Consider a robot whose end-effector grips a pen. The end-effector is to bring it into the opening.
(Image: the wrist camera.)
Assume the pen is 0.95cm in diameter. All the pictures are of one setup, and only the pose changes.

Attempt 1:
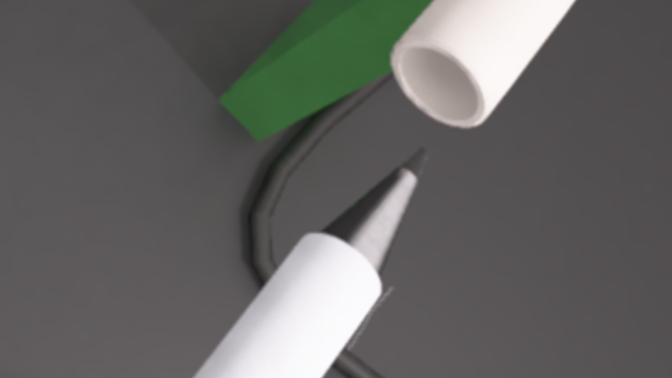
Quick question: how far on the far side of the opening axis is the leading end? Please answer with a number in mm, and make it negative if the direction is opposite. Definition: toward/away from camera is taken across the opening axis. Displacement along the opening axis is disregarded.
1
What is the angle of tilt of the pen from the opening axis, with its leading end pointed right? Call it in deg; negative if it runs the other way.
-2
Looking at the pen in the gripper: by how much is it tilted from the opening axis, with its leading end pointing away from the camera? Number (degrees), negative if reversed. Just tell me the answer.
5
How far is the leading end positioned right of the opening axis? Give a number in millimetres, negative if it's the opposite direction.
3
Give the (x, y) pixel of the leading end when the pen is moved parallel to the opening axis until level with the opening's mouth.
[458, 107]
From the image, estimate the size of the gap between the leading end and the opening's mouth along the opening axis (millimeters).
7 mm

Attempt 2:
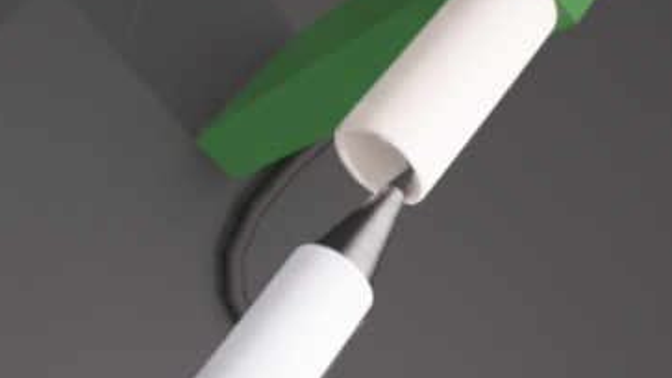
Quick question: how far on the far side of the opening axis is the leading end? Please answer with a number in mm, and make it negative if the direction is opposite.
-5
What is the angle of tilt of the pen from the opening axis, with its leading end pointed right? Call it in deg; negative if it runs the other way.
-2
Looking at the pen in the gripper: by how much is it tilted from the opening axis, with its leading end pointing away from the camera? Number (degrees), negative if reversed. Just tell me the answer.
9
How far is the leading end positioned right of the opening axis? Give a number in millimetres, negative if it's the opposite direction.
3
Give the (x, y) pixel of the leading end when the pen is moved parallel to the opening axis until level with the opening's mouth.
[412, 168]
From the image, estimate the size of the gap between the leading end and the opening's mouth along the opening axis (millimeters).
0 mm

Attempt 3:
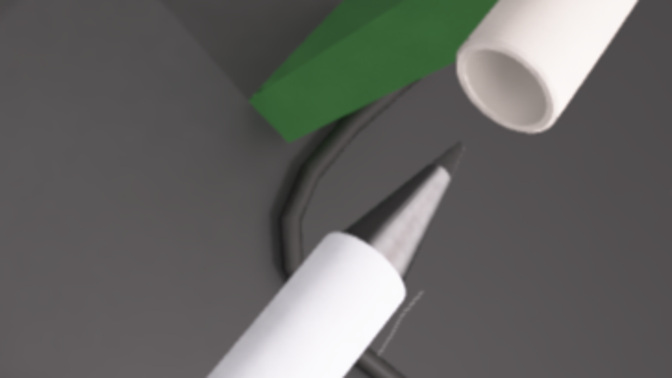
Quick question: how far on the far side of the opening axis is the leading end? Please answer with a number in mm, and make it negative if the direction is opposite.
0
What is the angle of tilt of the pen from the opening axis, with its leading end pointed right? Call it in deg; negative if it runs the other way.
0
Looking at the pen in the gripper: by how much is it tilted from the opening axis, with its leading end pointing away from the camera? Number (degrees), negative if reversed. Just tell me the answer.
0
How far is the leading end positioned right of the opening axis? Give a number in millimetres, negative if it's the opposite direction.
0
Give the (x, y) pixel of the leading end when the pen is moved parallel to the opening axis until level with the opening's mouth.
[504, 88]
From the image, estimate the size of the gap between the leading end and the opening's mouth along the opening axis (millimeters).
10 mm

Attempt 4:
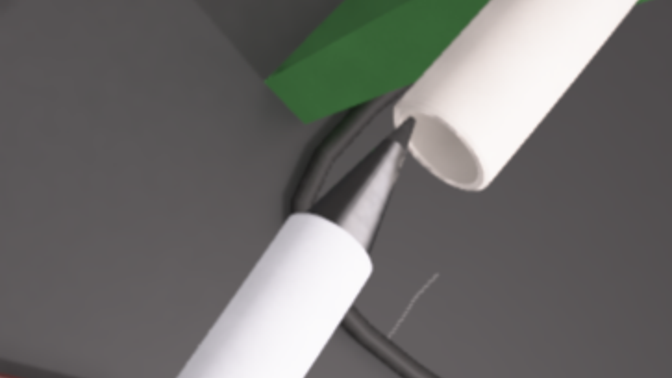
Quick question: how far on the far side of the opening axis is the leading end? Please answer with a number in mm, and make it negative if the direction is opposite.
-1
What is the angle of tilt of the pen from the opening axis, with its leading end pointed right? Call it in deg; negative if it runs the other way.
-7
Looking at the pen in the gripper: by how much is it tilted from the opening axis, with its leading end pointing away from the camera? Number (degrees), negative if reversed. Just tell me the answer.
10
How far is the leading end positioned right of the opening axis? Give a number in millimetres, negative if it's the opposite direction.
-4
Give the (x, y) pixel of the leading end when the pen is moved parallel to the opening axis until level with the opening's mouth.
[413, 117]
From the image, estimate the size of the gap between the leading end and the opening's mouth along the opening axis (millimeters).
0 mm

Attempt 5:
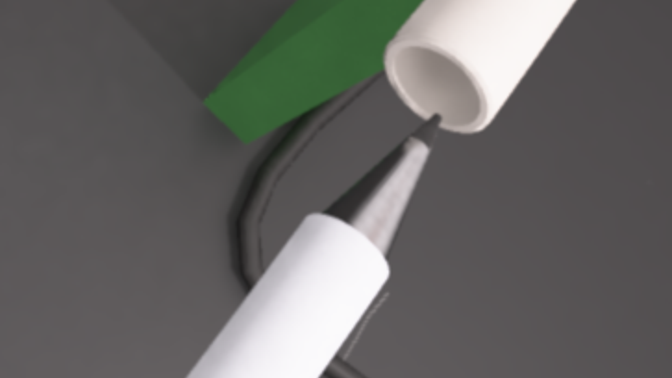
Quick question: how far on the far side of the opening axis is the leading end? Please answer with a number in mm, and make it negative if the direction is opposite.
2
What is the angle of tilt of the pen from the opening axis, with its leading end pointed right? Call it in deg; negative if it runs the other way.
-2
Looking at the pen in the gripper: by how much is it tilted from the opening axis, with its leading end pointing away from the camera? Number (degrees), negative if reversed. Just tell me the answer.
-1
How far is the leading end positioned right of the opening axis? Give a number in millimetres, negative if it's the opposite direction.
2
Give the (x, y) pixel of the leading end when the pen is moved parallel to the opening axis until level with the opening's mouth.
[446, 106]
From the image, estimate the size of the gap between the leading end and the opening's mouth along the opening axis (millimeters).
2 mm
